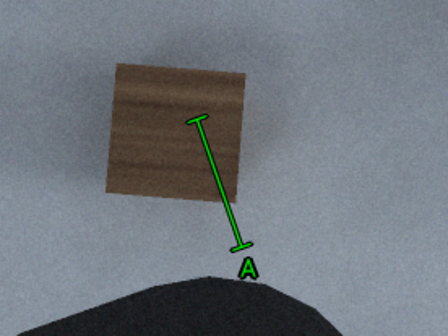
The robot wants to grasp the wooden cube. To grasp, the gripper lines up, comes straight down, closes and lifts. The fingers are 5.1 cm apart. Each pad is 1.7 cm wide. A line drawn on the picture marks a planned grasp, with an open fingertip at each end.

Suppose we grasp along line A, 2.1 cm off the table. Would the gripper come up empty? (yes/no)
yes
